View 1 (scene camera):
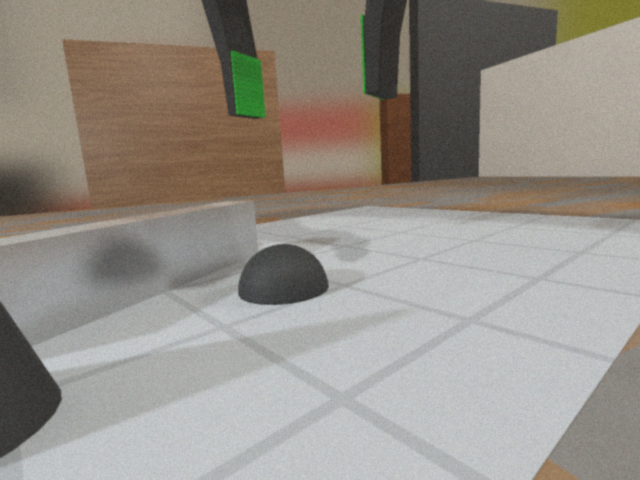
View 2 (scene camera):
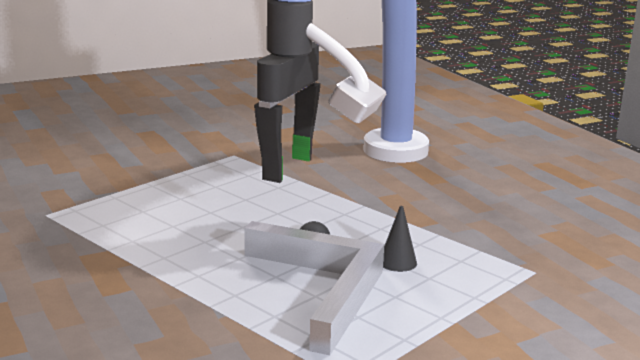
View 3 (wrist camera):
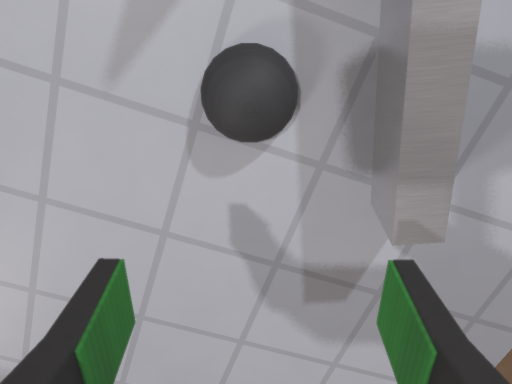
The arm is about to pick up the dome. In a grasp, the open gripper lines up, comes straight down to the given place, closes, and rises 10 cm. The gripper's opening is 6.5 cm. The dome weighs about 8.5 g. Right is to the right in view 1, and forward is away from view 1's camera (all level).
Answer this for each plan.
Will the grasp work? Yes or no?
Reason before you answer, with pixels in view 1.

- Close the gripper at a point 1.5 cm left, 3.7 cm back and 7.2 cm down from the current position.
Open fingertips: (219, 276) and (352, 293)
Their height above the table: 0.5 cm
Way in: clear.
The fingers overlap it by 1.4 cm from their tips.
Width at the pads: 3.5 cm
Once gripped, the pads press on it about 15° from head-on.
Weight: about 8.5 g
Center of mass: (282, 272), 0.7 cm horizontally from the middle of where it's gripped
The pads can hold that.
Answer: Yes
